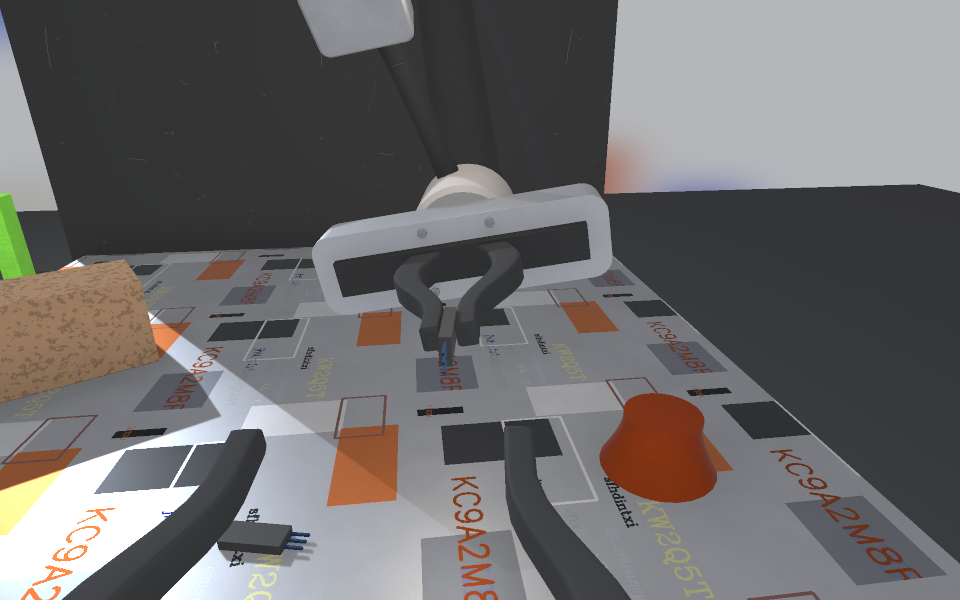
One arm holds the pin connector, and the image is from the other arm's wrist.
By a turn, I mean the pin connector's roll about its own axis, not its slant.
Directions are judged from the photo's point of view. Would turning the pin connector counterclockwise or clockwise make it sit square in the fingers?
Counterclockwise
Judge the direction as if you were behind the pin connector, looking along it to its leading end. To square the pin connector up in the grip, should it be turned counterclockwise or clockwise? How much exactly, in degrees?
Clockwise, 9°
